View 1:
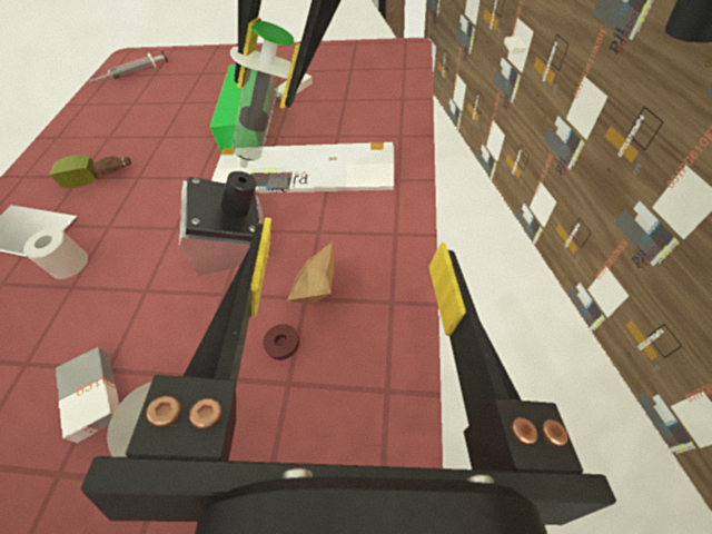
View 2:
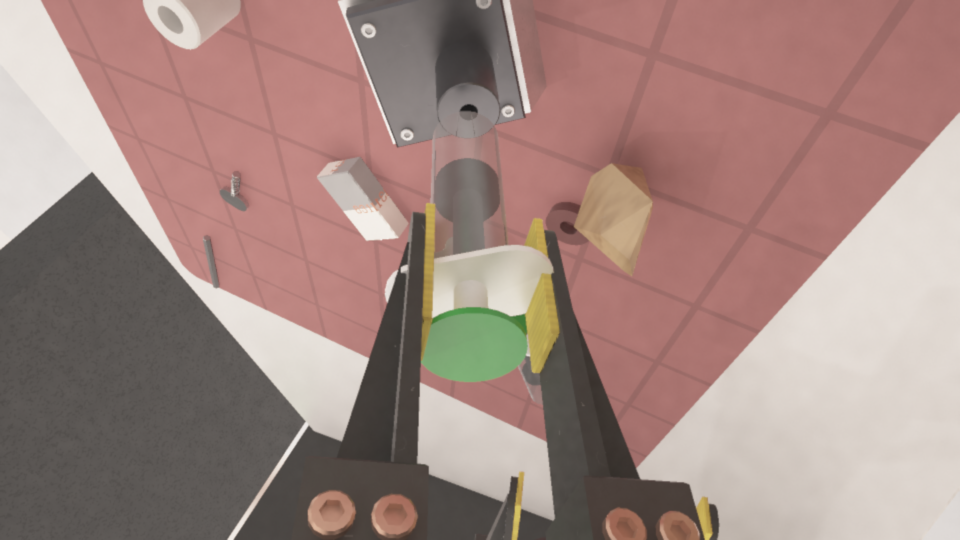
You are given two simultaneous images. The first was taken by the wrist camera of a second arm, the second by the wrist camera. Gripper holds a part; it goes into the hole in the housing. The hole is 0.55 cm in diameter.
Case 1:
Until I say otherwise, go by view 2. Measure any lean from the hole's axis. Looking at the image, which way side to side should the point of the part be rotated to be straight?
Left
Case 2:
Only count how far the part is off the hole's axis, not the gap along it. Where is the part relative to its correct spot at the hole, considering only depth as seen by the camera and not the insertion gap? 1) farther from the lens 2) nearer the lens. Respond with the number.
2
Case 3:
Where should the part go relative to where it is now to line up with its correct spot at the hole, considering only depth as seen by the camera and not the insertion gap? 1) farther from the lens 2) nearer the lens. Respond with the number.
1
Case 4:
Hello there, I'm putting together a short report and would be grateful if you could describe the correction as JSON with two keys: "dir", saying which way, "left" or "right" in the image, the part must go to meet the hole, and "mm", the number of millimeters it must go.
{"dir": "right", "mm": 1}
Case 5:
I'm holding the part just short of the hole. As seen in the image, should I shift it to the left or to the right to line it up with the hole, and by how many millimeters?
To the right, 1 mm
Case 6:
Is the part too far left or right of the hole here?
left
